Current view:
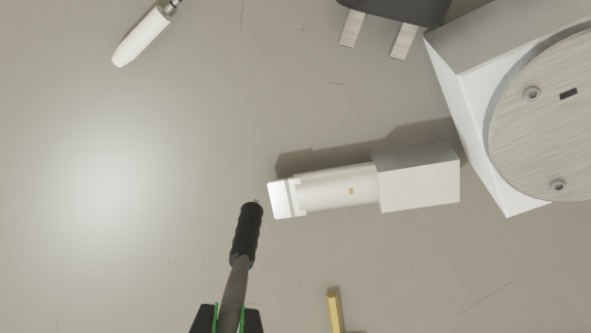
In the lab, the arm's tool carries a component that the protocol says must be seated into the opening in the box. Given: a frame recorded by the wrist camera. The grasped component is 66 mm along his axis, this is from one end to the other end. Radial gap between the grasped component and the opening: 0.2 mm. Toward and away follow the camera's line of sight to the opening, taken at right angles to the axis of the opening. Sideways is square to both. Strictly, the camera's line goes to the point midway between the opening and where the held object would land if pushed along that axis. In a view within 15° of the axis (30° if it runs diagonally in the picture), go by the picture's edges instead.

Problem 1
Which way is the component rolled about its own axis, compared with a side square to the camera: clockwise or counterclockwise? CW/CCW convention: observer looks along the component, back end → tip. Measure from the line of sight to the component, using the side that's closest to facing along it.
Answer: clockwise

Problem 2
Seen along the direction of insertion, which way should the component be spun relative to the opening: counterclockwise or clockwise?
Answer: It should be spun clockwise.

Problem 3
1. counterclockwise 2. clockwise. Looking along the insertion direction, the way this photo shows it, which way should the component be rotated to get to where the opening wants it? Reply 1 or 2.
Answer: 2

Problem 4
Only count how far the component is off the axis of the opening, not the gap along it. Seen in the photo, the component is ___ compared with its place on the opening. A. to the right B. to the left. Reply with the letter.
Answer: B

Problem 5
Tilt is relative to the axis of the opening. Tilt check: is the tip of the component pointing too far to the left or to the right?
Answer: right

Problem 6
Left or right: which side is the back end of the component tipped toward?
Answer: Left

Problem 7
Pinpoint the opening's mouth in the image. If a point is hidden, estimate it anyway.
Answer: (568, 93)

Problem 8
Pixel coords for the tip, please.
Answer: (253, 203)

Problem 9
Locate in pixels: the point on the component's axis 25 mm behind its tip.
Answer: (244, 248)

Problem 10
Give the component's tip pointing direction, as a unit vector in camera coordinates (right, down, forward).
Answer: [0.19, -0.55, 0.81]

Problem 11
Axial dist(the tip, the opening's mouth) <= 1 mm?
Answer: no

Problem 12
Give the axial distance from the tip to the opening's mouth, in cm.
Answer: 2.40

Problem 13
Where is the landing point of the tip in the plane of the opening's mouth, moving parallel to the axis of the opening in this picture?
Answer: (255, 170)
